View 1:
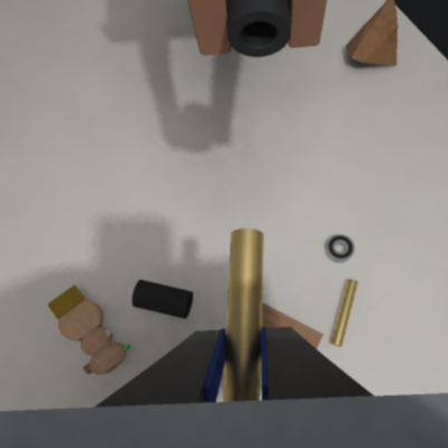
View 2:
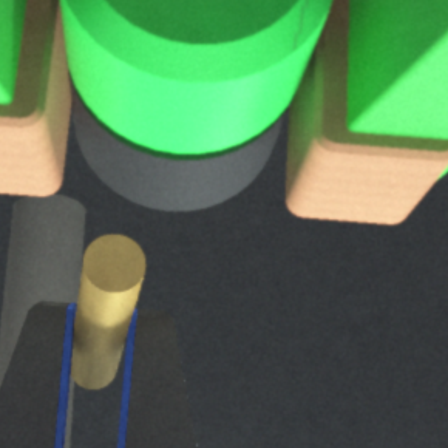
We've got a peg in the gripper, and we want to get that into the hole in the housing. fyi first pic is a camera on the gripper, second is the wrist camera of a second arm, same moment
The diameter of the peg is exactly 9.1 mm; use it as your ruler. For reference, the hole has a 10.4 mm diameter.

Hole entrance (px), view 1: (259, 35)
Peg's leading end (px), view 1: (247, 234)
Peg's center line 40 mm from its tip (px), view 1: (241, 386)
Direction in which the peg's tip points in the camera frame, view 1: [0.03, -0.96, 0.28]
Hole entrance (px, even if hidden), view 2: (176, 113)
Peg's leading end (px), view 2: (114, 263)
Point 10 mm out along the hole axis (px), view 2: (171, 150)
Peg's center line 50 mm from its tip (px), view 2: (93, 362)
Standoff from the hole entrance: 59.7 mm
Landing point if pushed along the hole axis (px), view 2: (111, 107)
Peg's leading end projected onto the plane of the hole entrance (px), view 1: (238, 37)
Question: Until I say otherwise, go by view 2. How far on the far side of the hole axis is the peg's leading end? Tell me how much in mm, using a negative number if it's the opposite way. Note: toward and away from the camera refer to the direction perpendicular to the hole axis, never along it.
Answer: +0.2
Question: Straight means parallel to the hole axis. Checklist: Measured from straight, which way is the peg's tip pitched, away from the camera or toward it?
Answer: The tip is pitched 8° away from the camera.
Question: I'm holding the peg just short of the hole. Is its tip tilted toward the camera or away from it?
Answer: Away from the camera.
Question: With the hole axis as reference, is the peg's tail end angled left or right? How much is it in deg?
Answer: Left, 4°
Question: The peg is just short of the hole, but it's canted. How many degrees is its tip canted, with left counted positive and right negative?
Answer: -4°
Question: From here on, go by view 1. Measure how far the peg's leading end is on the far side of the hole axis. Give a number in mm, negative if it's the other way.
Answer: +0.1
